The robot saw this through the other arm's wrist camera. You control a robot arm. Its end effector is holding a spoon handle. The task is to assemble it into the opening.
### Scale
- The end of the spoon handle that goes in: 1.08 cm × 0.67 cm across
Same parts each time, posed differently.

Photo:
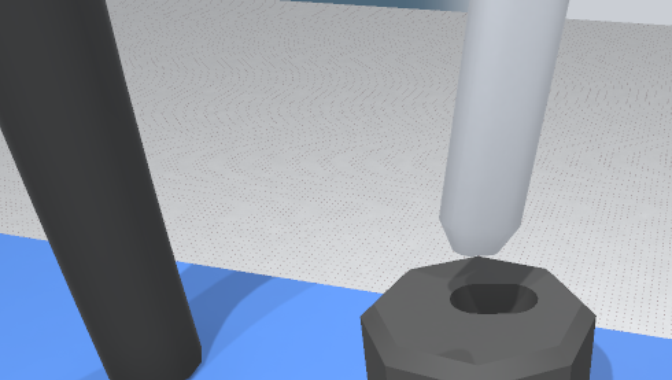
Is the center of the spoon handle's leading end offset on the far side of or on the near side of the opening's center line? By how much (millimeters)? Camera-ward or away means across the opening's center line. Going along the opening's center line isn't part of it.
Near side, 2 mm
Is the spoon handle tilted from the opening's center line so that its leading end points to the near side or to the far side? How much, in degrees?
Far side, 1 degree

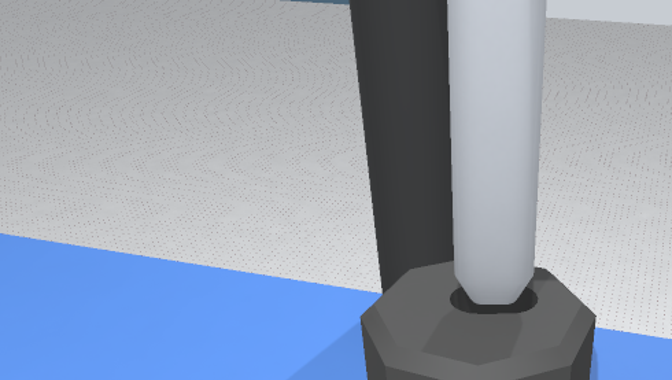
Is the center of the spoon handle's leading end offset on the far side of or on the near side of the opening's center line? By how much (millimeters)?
0 mm
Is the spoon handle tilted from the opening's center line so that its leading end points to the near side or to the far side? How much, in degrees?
0 degrees

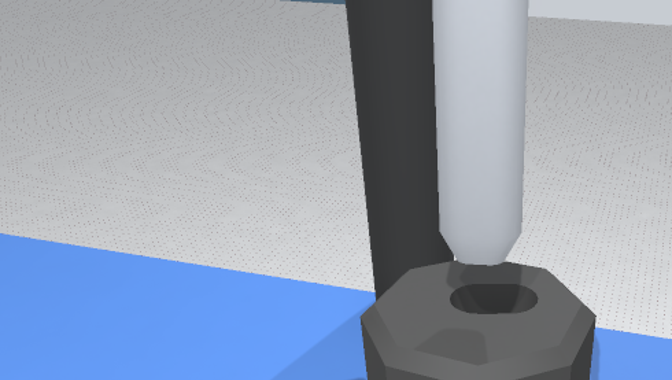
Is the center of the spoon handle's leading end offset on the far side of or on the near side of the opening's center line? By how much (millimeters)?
0 mm
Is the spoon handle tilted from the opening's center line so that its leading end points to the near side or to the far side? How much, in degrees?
Near side, 4 degrees

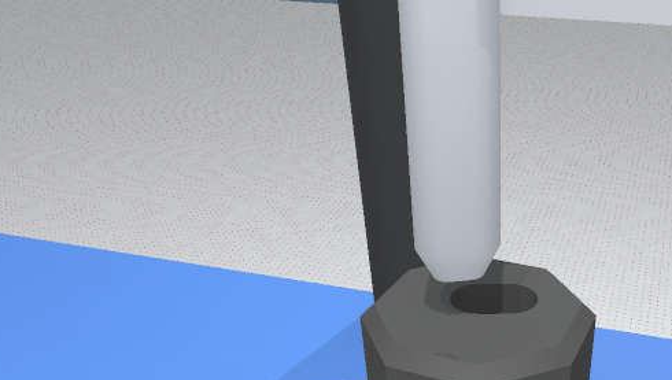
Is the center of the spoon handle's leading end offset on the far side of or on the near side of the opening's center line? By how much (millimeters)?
Near side, 5 mm
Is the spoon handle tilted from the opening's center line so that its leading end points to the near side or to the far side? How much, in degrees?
Near side, 5 degrees

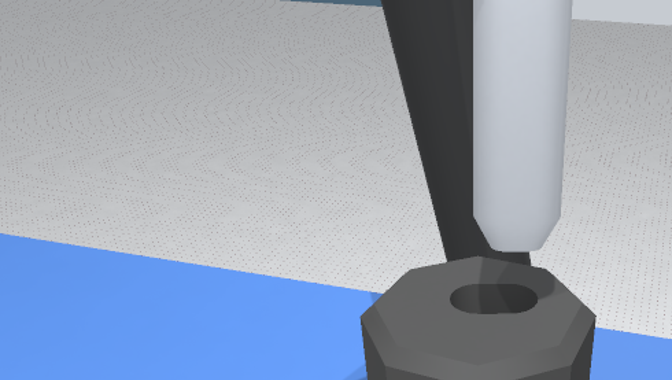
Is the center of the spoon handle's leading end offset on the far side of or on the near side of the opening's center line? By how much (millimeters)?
Near side, 4 mm
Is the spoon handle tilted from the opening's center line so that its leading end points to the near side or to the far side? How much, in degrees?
Near side, 8 degrees

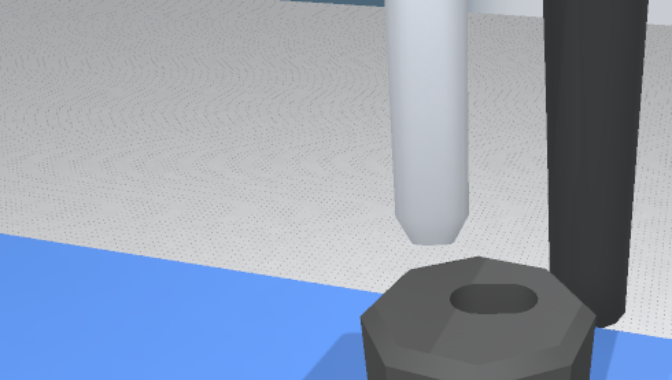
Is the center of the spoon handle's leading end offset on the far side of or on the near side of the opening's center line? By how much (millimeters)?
Far side, 11 mm
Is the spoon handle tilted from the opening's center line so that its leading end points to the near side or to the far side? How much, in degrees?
Near side, 10 degrees
